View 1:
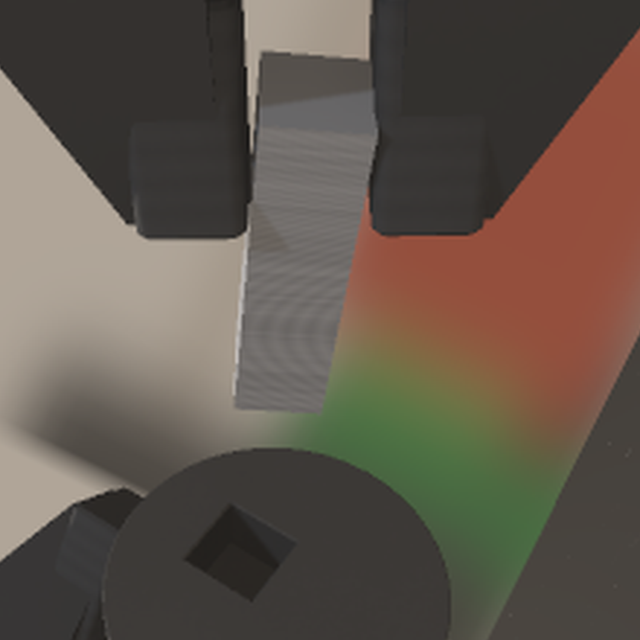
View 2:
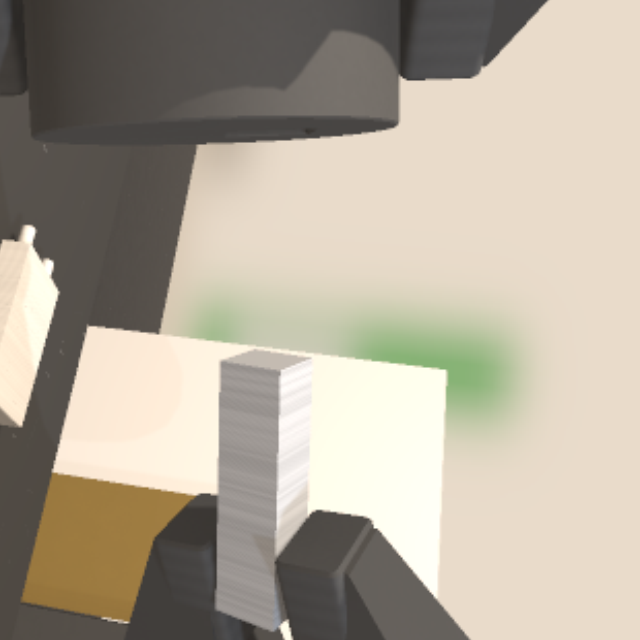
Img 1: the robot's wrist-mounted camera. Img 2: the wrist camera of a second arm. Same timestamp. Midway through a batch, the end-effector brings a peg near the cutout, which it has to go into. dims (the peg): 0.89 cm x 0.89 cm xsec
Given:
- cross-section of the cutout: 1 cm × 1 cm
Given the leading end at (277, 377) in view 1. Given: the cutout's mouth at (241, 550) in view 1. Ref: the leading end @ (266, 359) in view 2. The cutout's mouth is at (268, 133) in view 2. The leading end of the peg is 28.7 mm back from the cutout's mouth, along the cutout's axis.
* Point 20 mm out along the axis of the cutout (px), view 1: (246, 454)
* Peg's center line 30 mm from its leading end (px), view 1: (311, 140)
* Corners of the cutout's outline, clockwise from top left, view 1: (231, 503), (297, 541), (252, 599), (184, 558)
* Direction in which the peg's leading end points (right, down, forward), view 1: [-0.10, 0.53, 0.84]
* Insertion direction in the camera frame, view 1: [-0.06, 0.55, 0.84]
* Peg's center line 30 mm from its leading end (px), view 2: (261, 574)
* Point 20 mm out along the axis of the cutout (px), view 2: (271, 298)
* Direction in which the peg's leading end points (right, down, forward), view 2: [0.01, -0.99, -0.14]
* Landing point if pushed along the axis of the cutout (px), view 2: (262, 136)
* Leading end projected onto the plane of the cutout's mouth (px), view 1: (265, 525)

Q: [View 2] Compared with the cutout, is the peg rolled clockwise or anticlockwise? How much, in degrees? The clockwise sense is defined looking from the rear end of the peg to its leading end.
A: Anticlockwise, 33°

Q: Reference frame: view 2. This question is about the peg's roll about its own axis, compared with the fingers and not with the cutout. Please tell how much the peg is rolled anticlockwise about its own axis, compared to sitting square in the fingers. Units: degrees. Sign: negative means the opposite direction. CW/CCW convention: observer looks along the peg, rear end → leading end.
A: 0

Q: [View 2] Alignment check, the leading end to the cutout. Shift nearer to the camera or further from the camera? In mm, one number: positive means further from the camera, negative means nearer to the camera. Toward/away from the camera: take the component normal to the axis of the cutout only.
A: -5

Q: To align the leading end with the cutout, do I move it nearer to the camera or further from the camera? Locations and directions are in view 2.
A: Nearer

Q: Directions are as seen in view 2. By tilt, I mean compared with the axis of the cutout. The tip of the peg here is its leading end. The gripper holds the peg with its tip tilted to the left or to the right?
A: The tip is tilted to the right.

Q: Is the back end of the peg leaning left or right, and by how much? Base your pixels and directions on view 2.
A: Left, 2°
